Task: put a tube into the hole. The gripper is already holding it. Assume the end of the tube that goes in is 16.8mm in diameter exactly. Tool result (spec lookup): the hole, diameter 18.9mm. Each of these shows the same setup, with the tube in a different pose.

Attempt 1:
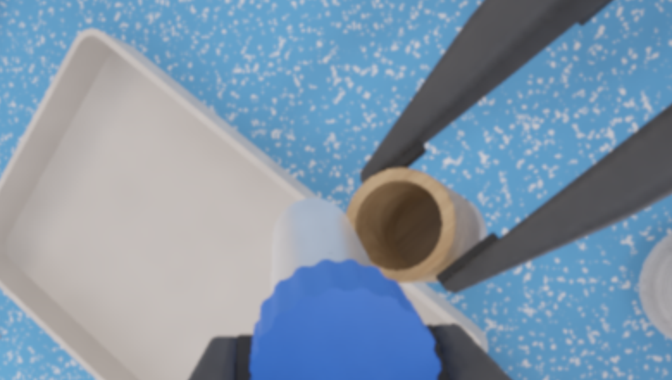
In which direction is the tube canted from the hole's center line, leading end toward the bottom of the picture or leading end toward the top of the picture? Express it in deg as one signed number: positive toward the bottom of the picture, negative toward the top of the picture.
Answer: -10
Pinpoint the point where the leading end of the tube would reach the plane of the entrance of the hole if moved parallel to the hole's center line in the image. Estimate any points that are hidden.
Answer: [323, 239]

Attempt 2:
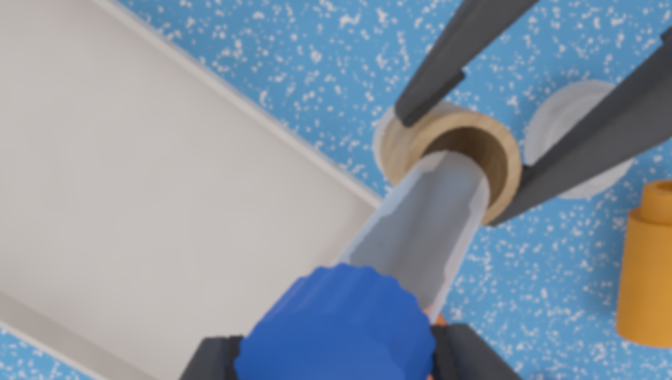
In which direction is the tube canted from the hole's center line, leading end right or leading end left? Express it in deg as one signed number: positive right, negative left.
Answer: +23
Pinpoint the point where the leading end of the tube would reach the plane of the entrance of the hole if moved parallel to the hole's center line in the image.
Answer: [441, 188]

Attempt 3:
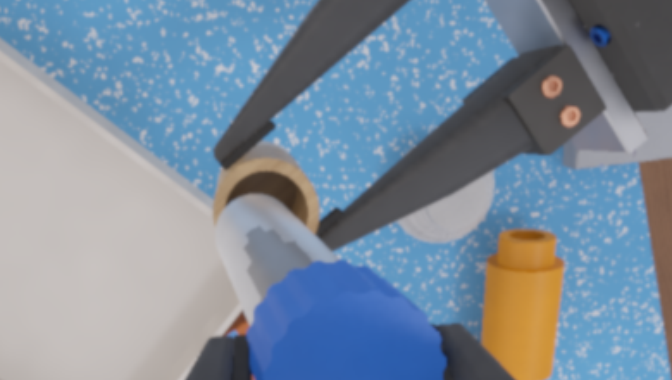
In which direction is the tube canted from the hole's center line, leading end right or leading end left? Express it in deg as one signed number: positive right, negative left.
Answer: -7
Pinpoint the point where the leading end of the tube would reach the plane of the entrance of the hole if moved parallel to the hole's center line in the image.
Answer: [253, 223]

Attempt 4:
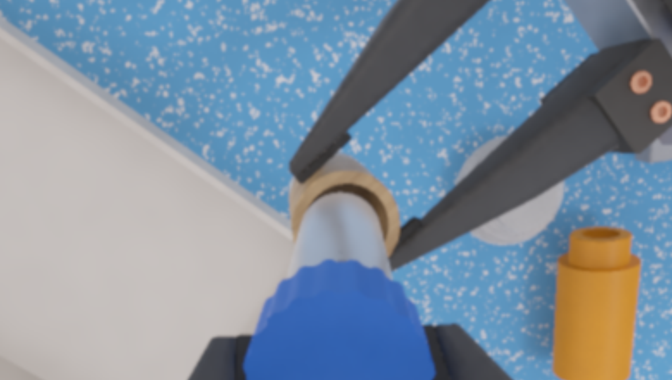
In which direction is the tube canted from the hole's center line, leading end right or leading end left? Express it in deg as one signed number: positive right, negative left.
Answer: +5
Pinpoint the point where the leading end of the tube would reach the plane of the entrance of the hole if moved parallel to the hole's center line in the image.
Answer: [337, 226]

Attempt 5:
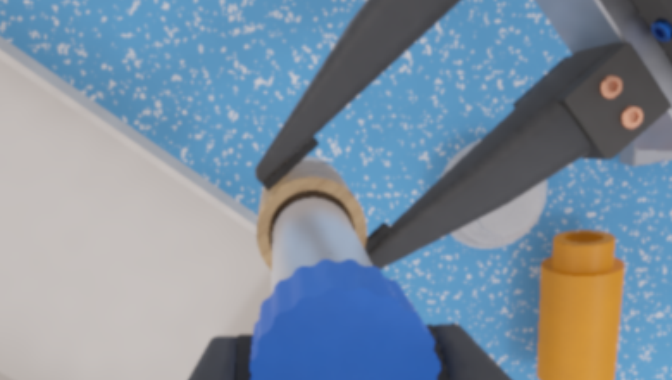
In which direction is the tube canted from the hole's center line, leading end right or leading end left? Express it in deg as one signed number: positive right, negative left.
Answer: 0
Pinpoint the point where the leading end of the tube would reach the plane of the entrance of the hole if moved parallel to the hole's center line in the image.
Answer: [311, 234]

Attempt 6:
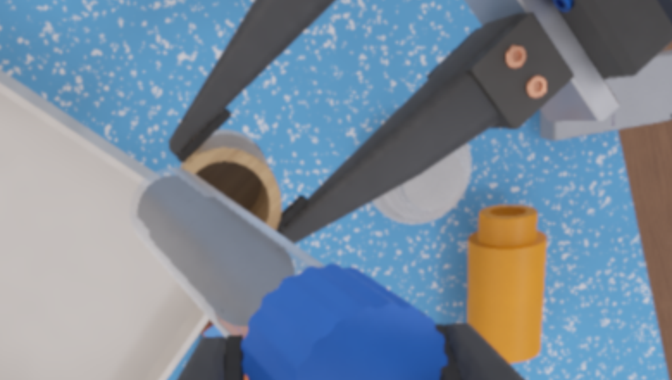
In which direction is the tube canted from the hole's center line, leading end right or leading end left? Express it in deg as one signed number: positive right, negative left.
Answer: -21
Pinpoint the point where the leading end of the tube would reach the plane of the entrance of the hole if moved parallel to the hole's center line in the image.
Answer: [173, 200]

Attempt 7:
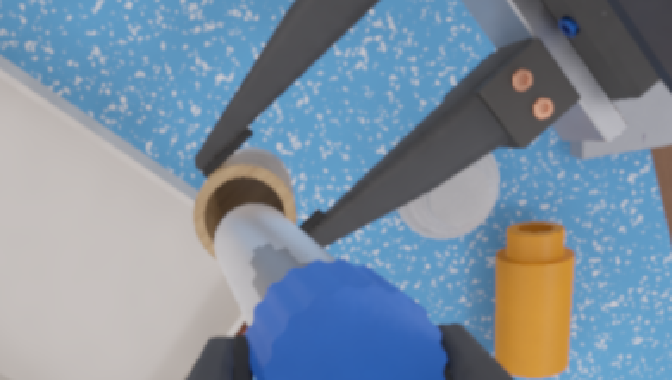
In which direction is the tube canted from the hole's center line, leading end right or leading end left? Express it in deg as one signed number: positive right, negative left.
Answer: -10
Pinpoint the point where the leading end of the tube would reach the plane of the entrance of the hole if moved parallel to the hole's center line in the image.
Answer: [255, 228]

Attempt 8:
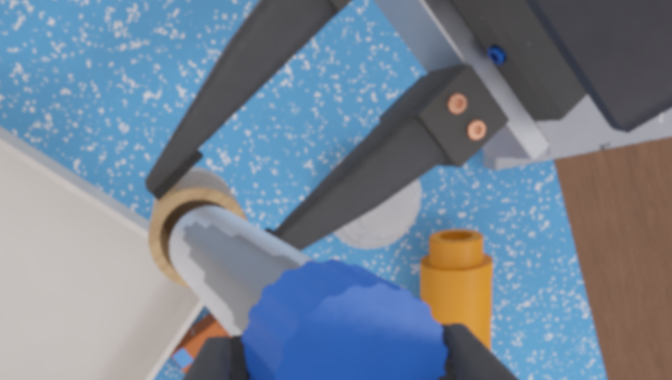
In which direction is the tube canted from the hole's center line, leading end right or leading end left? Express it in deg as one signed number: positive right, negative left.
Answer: -10
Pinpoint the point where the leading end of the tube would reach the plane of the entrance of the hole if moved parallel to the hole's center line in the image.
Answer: [204, 229]
